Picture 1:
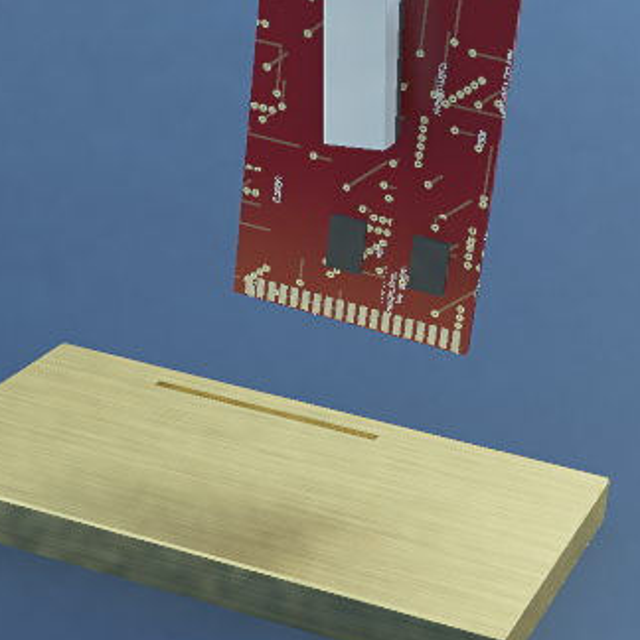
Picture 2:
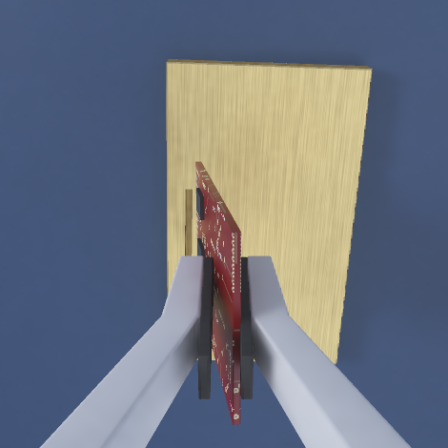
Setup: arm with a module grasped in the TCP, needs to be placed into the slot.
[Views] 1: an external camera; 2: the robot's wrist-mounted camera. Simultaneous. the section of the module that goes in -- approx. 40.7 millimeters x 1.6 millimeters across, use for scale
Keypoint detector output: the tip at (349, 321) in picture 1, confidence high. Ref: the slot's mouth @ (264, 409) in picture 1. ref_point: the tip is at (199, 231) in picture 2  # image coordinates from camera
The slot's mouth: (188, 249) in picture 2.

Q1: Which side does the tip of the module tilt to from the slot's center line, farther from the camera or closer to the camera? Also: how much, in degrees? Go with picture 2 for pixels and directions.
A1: 4 deg farther

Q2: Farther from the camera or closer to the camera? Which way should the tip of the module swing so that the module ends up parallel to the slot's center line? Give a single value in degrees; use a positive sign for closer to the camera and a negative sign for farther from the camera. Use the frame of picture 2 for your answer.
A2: +4

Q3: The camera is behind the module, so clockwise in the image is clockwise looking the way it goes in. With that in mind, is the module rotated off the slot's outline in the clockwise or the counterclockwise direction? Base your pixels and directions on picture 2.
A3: It's rotated off in the counterclockwise direction.

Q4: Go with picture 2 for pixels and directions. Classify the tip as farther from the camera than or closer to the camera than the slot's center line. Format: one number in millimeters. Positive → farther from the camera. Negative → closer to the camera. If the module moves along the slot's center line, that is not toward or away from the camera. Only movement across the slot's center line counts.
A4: -15.3

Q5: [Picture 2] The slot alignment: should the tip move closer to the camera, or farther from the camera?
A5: Farther
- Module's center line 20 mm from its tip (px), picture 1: (362, 214)
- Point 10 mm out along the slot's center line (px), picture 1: (269, 356)
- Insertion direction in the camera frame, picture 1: [-0.09, 0.94, 0.33]
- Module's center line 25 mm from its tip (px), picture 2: (210, 262)
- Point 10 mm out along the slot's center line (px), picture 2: (186, 261)
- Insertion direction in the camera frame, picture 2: [0.00, -0.38, 0.93]
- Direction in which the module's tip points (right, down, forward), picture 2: [-0.15, -0.32, 0.93]
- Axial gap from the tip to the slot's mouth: 21.3 mm
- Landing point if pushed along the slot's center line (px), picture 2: (202, 206)
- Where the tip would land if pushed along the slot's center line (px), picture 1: (336, 438)
